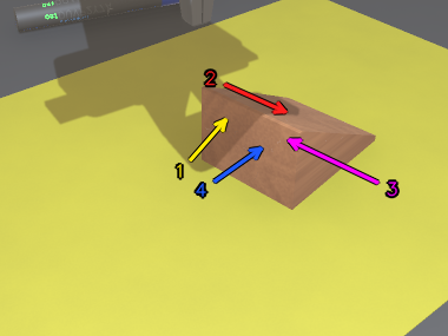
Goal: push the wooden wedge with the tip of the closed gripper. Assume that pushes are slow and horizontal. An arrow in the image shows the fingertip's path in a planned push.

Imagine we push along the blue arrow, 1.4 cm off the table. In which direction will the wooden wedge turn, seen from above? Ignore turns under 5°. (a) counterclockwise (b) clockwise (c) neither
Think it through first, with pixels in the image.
The push goes from [215, 181] to [260, 148].
In the image, it goes mostly right.
The center of mass is at [279, 135].
The push's line passes through the center of mass.
Pushing right, through the center of mass, slides it with almost no turn.
Answer: c
